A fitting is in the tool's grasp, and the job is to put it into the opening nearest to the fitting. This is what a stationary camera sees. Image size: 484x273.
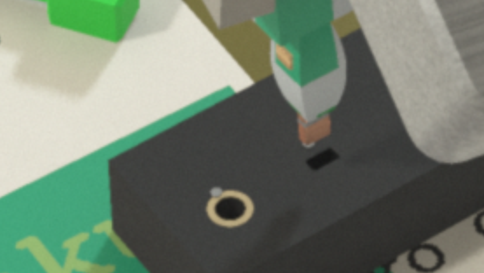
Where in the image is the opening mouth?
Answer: [322, 158]

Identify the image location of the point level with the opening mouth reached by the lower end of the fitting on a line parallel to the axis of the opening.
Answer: [315, 165]

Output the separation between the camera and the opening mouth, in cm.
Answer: 69.3 cm

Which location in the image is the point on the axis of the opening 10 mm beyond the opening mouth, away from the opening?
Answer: [322, 122]

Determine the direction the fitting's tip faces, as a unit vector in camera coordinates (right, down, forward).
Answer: [0.05, 0.72, 0.69]

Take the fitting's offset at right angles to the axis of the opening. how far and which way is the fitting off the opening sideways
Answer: 1.3 mm left

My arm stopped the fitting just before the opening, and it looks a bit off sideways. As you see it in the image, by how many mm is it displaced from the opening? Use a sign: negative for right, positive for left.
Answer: +1.3 mm

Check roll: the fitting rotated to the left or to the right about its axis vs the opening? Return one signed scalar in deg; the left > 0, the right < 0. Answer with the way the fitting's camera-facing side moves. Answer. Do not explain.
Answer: 0.8

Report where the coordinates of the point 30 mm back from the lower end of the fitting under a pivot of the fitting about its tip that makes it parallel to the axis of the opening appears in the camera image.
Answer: [315, 23]

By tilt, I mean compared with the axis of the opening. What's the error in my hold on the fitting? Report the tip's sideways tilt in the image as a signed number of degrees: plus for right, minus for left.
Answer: 3.8°

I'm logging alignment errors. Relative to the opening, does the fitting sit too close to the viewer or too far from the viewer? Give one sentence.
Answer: It sits too close to the viewer.

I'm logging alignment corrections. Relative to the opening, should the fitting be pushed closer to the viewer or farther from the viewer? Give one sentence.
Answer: It should be pushed farther from the viewer.

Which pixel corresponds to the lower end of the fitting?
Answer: [315, 135]

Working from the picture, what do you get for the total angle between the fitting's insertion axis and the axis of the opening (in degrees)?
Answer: 5.8°
